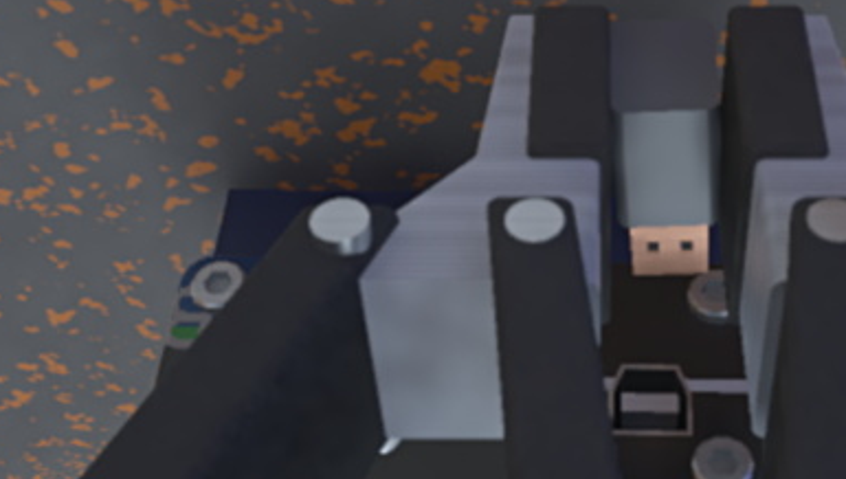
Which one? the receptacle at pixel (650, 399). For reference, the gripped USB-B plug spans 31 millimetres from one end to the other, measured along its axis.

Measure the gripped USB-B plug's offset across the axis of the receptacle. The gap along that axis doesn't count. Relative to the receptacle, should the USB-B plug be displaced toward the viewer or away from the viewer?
Toward the viewer

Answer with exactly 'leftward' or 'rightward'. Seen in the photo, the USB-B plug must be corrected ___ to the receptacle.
leftward

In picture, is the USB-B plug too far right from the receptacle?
Yes

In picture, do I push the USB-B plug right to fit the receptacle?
No

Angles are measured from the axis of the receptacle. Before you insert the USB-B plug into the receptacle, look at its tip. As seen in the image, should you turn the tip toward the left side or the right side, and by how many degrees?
The left side, 3 degrees
